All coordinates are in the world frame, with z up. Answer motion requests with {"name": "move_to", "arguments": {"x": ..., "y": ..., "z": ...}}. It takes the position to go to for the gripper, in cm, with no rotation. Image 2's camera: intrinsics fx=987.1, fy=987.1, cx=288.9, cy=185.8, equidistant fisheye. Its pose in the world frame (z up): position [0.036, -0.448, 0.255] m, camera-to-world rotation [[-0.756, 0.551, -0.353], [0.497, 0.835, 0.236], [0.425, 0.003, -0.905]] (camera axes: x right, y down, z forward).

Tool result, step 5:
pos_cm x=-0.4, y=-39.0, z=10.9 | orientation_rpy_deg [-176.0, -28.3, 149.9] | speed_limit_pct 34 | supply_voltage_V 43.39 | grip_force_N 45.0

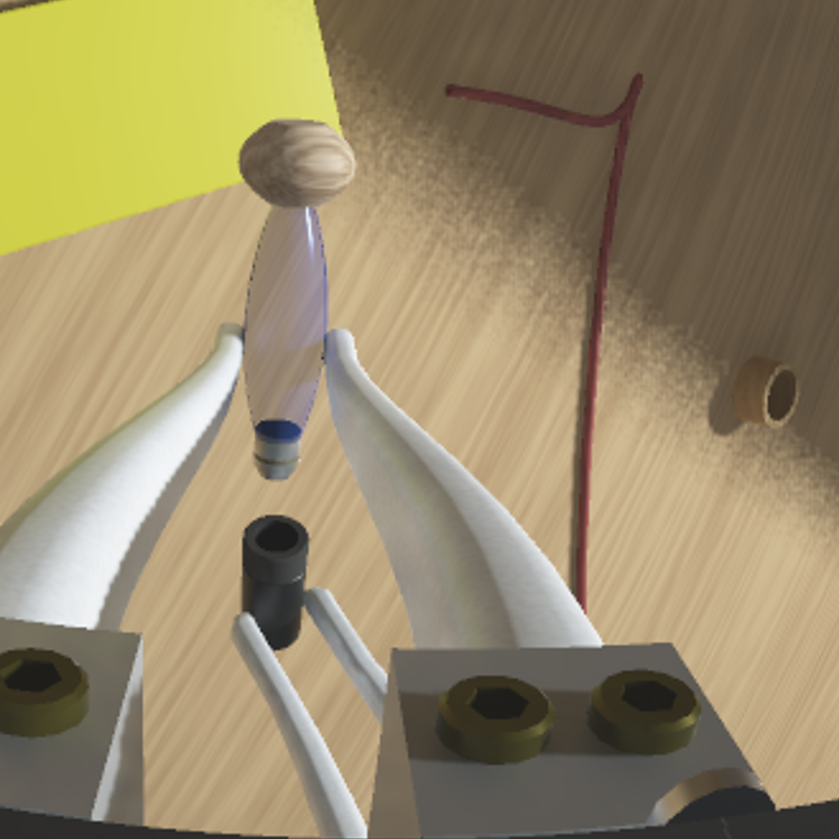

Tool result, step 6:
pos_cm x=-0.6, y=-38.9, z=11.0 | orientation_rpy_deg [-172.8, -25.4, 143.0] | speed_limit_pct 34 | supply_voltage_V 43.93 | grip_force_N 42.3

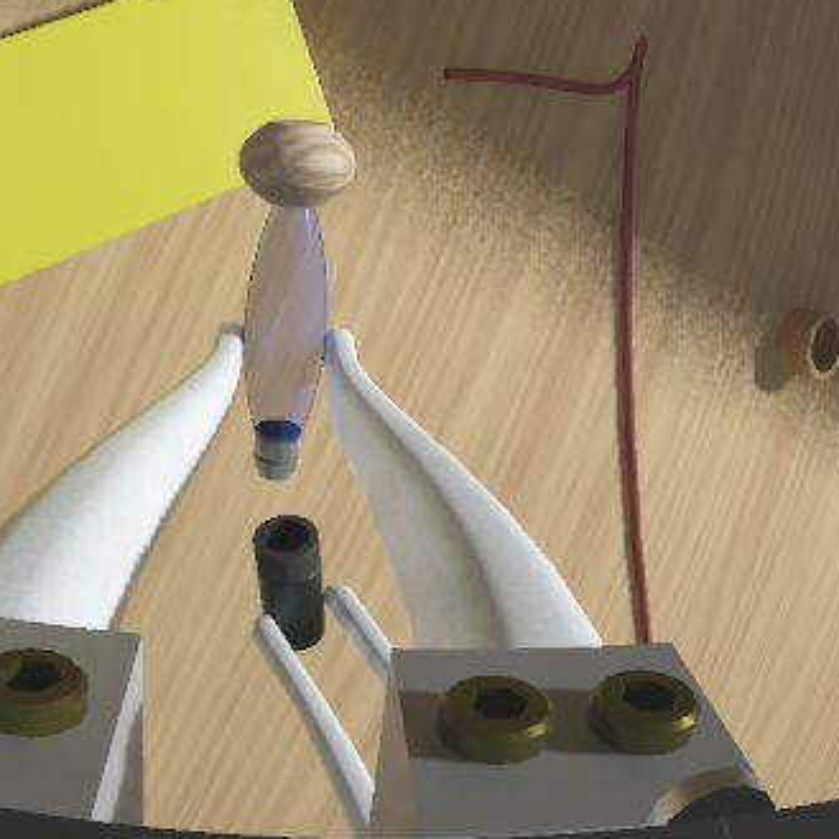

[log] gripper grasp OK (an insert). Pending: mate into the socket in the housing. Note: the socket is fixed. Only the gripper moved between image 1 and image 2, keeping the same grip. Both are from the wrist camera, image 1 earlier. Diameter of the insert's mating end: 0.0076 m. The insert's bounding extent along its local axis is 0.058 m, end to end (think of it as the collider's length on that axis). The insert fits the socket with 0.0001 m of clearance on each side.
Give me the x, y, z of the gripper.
x=-0.6, y=-38.9, z=11.0
